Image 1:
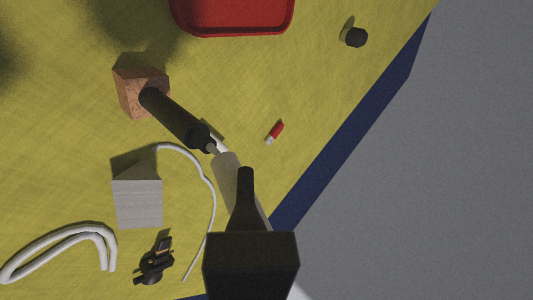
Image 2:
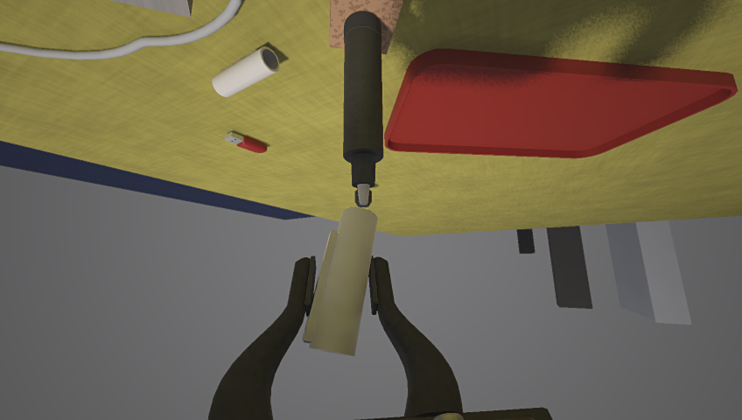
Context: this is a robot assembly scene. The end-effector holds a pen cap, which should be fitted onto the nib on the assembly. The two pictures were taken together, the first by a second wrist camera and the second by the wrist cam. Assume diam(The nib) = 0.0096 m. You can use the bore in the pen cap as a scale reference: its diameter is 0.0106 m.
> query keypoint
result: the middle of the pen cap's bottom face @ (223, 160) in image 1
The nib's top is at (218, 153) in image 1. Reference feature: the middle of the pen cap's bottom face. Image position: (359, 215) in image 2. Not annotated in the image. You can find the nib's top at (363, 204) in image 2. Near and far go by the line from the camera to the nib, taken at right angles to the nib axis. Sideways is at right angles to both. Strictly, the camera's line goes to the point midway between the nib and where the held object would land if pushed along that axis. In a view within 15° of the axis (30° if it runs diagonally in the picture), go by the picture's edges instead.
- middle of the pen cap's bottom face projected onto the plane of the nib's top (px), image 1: (218, 155)
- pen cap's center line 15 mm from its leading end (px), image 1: (234, 185)
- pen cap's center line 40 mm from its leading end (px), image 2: (335, 334)
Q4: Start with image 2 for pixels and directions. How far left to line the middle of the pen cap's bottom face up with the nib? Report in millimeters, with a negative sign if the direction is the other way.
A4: -1.4
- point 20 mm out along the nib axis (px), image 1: (245, 176)
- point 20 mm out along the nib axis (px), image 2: (363, 259)
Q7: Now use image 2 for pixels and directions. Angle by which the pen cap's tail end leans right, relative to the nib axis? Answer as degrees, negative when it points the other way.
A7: -10
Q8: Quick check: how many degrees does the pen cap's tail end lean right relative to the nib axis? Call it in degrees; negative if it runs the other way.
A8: -10
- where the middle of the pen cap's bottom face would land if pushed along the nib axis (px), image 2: (359, 204)
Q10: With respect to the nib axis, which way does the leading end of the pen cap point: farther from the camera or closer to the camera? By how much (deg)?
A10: farther, 18°
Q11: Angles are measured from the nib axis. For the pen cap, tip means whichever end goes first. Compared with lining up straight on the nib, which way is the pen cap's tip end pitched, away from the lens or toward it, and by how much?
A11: Away from the lens, 18°
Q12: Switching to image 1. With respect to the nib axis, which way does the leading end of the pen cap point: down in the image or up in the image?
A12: up
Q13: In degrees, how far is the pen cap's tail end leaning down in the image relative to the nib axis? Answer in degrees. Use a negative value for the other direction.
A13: 21
